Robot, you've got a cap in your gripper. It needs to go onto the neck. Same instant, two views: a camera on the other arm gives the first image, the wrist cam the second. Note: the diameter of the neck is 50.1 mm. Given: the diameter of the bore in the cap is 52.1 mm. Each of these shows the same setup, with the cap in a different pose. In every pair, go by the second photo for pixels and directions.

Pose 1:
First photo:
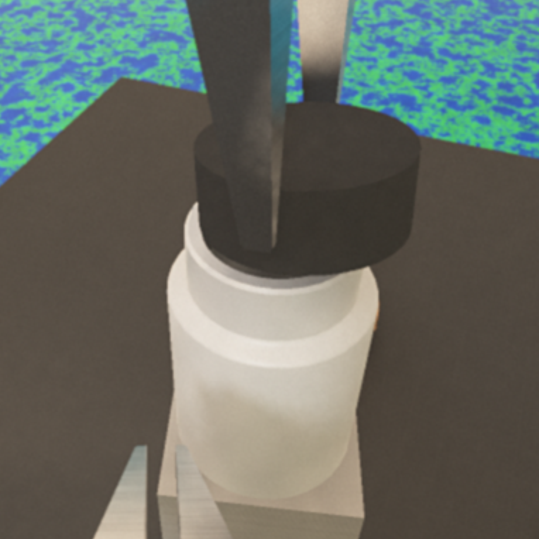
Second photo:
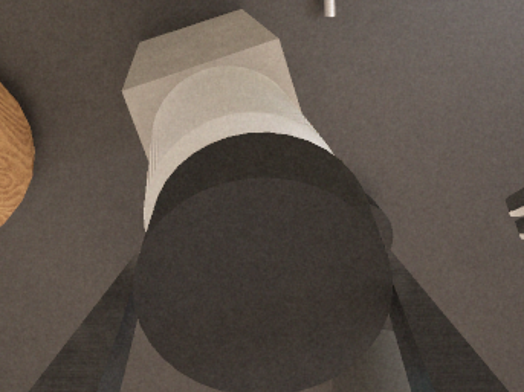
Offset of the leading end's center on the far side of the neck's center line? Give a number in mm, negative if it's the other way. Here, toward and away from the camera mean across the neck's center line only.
-7
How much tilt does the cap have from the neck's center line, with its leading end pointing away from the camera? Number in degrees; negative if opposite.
-4
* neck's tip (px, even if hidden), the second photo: (259, 248)

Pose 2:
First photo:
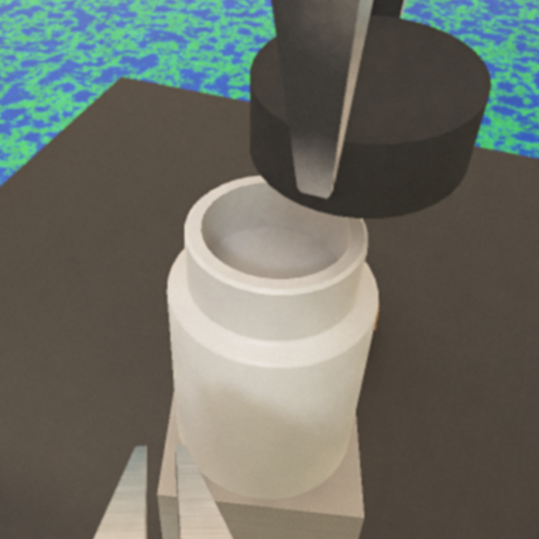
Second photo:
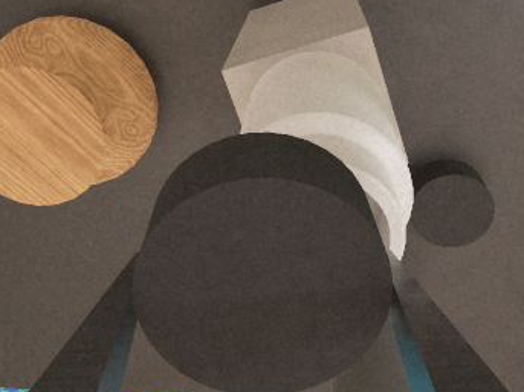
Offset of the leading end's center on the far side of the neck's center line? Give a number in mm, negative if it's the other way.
-15
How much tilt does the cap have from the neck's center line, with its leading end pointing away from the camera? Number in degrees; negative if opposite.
0
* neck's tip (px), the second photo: (319, 238)

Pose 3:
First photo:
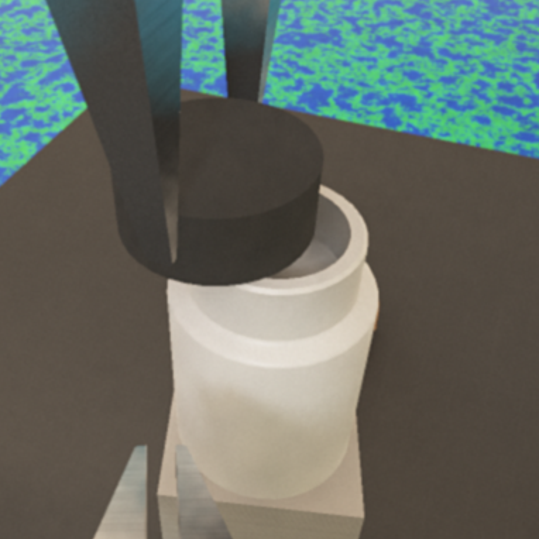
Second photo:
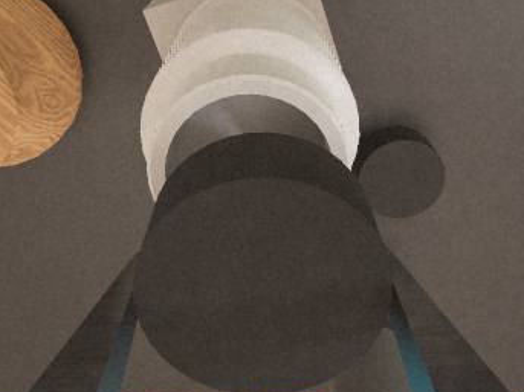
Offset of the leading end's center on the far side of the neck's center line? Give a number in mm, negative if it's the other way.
16
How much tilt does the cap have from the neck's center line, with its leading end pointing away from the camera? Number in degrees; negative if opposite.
0
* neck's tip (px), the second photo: (249, 173)

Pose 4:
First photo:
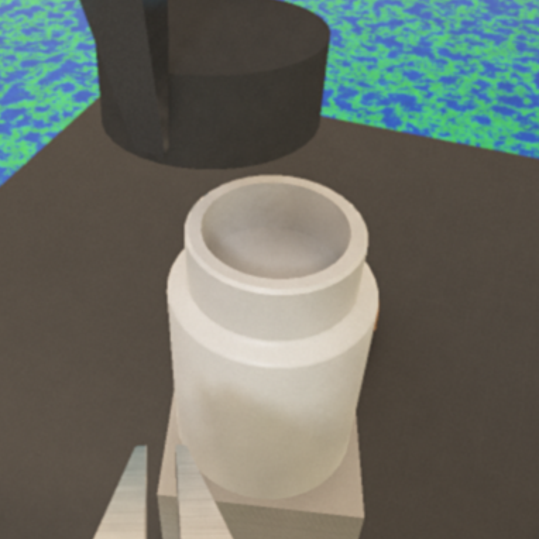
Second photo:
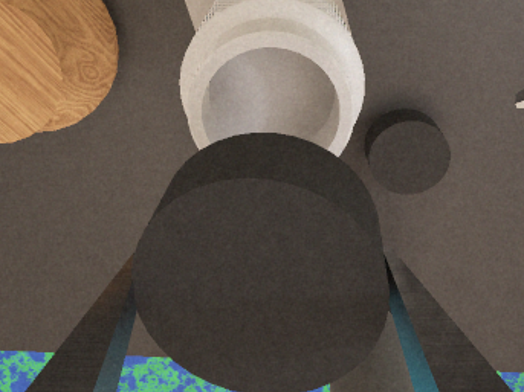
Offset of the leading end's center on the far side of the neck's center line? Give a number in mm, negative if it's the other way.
19
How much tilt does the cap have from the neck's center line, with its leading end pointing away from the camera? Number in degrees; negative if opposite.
0
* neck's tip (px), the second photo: (270, 114)

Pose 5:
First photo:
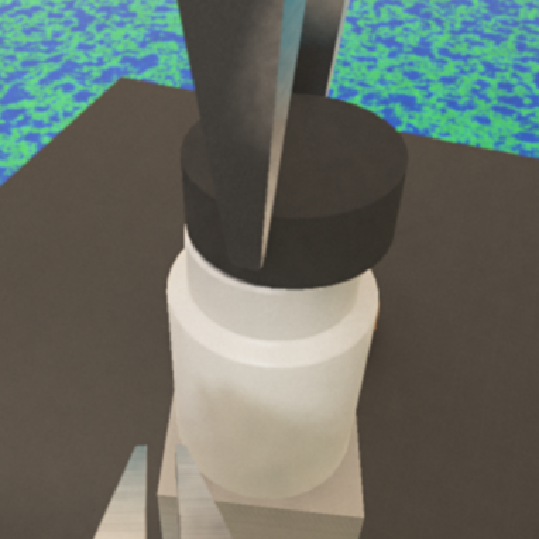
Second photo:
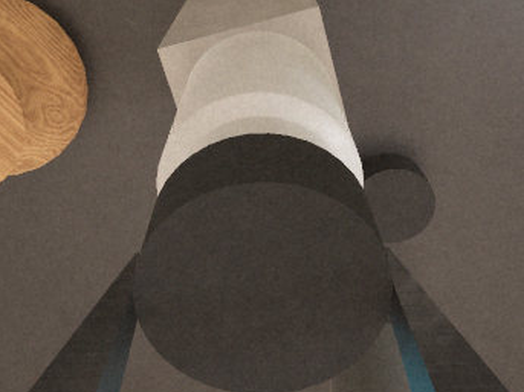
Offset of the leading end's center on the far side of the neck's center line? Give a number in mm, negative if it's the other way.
-3
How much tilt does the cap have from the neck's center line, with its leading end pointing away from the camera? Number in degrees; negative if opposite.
-1
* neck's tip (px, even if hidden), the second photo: (261, 233)
